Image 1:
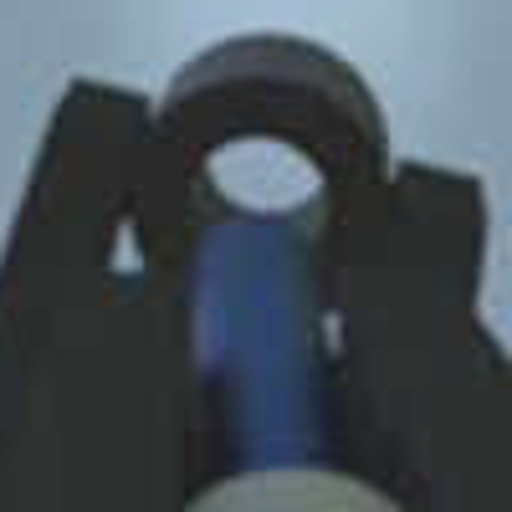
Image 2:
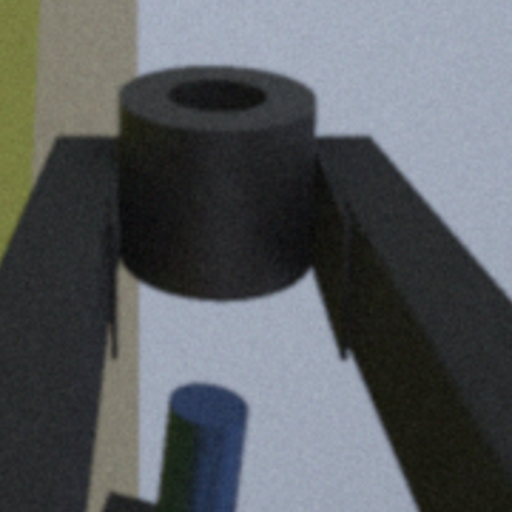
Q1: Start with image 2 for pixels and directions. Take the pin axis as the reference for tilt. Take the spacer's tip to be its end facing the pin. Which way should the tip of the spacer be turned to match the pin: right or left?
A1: Left
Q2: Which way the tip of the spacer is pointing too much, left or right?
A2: It points too much to the right.
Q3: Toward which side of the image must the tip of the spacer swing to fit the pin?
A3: Left
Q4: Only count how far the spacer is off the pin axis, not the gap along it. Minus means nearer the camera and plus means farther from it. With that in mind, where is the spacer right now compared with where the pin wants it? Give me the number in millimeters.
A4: -1 mm
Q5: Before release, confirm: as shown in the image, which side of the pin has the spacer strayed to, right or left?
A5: Left
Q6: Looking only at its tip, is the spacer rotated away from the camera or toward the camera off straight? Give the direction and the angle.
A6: Away from the camera, 3°
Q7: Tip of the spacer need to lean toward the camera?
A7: Yes
